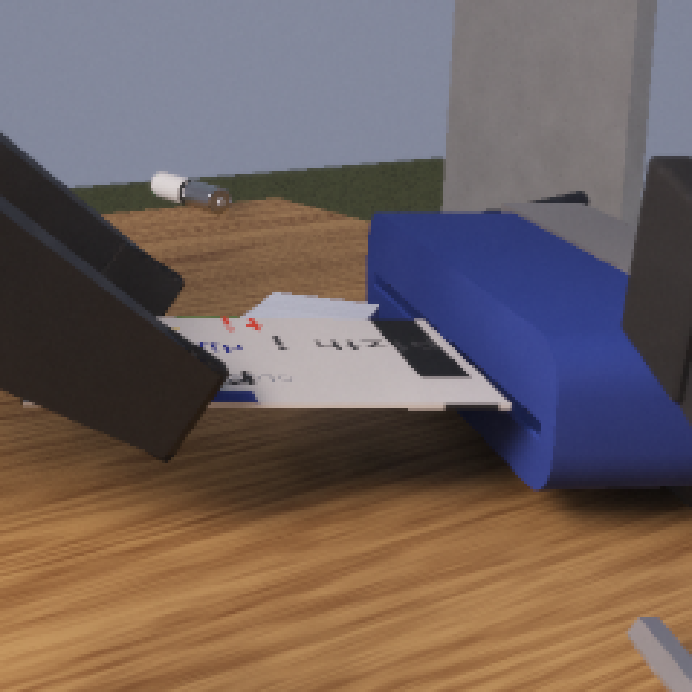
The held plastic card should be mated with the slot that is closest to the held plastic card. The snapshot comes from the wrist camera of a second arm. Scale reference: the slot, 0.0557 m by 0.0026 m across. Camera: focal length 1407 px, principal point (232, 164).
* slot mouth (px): (487, 383)
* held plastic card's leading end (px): (464, 360)
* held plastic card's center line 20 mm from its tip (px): (365, 359)
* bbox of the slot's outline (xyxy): [444, 338, 539, 438]
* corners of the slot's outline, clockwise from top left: (444, 338), (539, 424), (538, 438), (444, 349)
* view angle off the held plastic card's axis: 71°
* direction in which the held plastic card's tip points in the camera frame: [0.99, 0.03, 0.16]
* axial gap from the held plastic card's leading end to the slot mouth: 4.9 mm
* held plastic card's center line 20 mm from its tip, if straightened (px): (365, 361)
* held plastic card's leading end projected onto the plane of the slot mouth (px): (488, 360)
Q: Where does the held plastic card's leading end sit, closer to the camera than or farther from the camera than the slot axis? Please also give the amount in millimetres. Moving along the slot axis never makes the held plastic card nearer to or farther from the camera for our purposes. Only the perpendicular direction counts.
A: 1.4 mm closer
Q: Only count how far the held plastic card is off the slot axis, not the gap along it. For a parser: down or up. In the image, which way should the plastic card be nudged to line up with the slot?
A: down
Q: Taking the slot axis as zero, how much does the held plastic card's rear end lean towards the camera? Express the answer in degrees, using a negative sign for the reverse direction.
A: 0
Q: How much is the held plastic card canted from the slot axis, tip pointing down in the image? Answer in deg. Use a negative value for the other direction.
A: +1
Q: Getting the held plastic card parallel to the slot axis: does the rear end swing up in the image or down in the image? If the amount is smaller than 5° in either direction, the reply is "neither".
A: neither
